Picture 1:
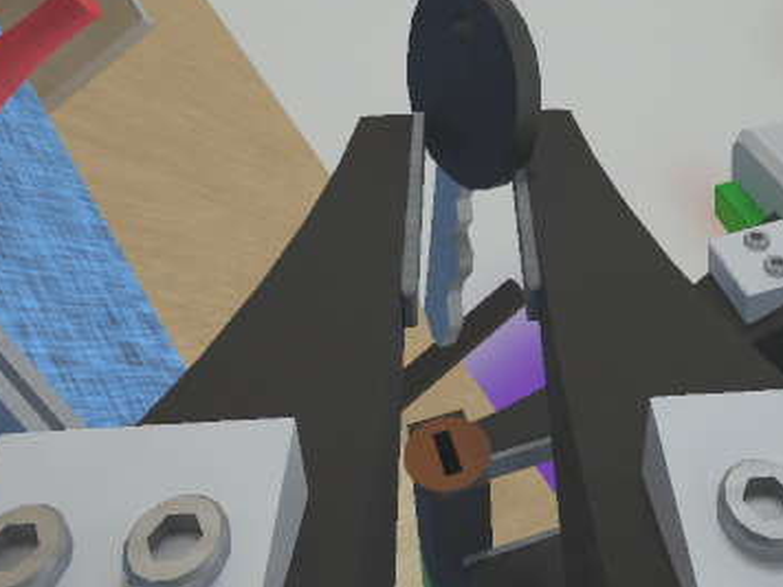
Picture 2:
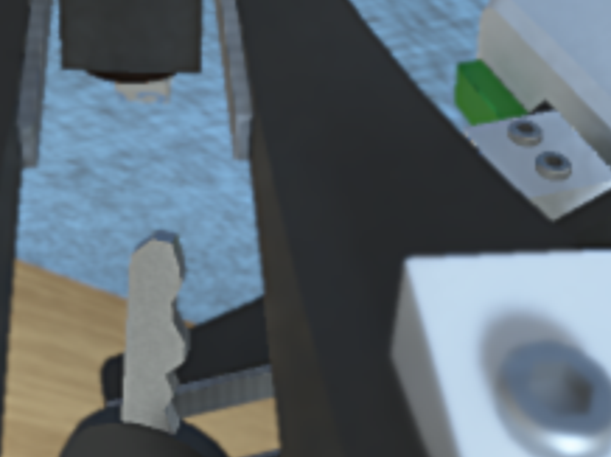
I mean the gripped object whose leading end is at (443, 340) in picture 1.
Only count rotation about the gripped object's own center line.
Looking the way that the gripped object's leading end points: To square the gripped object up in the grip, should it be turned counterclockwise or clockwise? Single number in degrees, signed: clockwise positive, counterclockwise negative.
31
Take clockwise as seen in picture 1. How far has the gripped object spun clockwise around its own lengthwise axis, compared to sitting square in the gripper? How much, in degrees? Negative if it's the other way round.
-31
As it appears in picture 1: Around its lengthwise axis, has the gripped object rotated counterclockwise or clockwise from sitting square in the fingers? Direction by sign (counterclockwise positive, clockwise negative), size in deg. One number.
31
